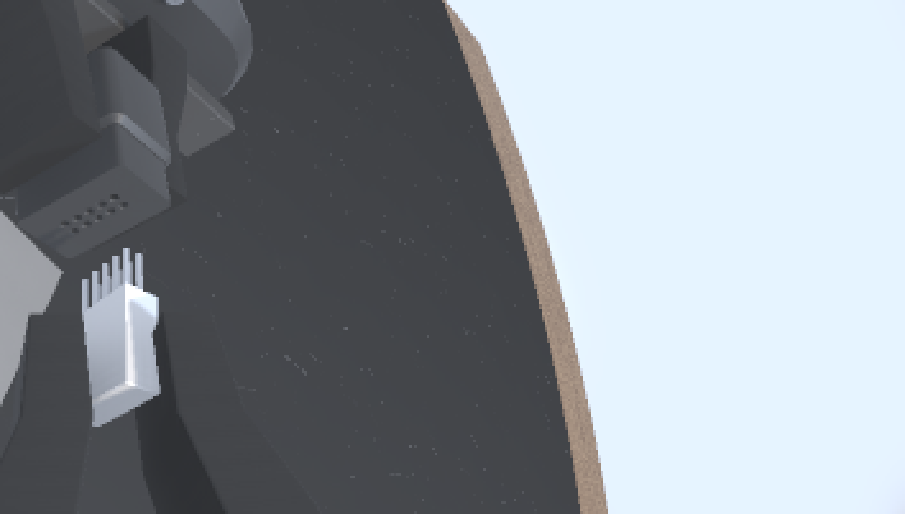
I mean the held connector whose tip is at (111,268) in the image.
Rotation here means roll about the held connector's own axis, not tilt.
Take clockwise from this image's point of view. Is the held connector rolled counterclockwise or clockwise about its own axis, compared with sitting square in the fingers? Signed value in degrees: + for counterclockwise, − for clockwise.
-29
